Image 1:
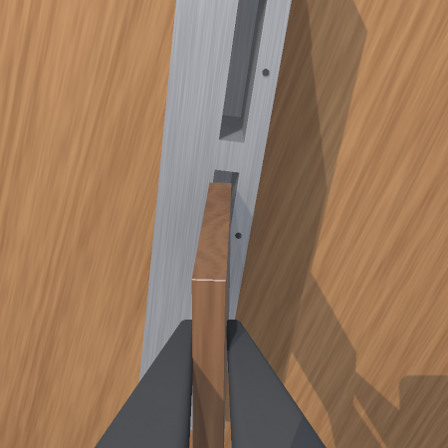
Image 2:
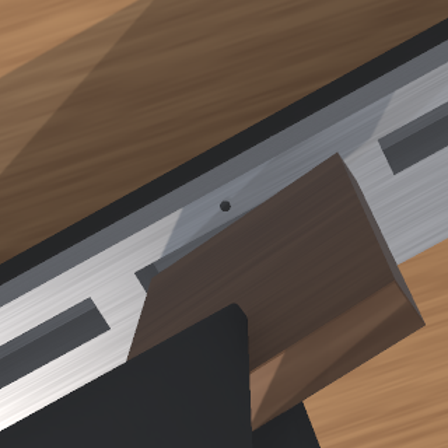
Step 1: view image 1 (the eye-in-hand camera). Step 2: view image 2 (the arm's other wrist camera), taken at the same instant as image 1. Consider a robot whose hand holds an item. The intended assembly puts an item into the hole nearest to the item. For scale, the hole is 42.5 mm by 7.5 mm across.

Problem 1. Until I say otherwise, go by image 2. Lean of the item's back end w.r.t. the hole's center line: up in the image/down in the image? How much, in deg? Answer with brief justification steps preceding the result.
Leading end at [252, 230]
50 mm back along its center line: [253, 352]
If it were straight, that would be at [282, 312]
The difference has a component of 39.5 px down in the image
At about 7.5 px/mm, that's 39.5 / 7.5 = 5.3 mm
Its back end leans asin(5.3 / 50) = 6° that way, so its leading end points up in the image
=> down, 6°

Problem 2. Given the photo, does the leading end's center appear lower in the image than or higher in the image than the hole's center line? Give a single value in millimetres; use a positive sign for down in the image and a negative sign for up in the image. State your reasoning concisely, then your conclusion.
Leading end at [252, 230], hole at [242, 236]
Gap along the axis ≈ 4.4 mm
Pushed straight in, it lands at [250, 225]
Its miss has a component of 10.0 px up in the image
Scale that way ≈ 5.2 px/mm
Offset = 10.0 / 5.2 = 1.9 mm
=> -1.9

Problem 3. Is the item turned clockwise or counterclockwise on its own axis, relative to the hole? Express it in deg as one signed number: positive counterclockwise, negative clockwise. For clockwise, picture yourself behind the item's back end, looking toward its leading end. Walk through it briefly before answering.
Across its leading end, its midline runs from [162, 291] to [347, 166]
Matched to the hole, that would run from [154, 280] to [354, 178]
So it's rolled about 7° counterclockwise
=> 7

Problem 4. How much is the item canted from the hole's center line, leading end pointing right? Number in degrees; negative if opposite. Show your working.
Leading end at [252, 230]
50 mm back along its center line: [253, 352]
If it were straight, that would be at [282, 312]
The difference has a component of 29.2 px left
At about 7.91 px/mm, that's 29.2 / 7.91 = 3.7 mm
Its back end leans asin(3.7 / 50) = 4° that way, so its leading end points right
=> 4
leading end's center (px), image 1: [219, 246]
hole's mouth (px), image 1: [217, 232]
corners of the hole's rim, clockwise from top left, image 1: [214, 169], [239, 172], [220, 290], [198, 287]
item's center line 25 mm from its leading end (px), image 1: [216, 285]
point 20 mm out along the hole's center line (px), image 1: [218, 268]
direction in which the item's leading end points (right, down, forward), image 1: [0.05, -0.29, 0.96]
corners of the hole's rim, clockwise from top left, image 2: [133, 272], [332, 164], [349, 199], [154, 305]
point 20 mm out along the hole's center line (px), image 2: [249, 261]
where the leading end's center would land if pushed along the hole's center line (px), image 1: [219, 239]
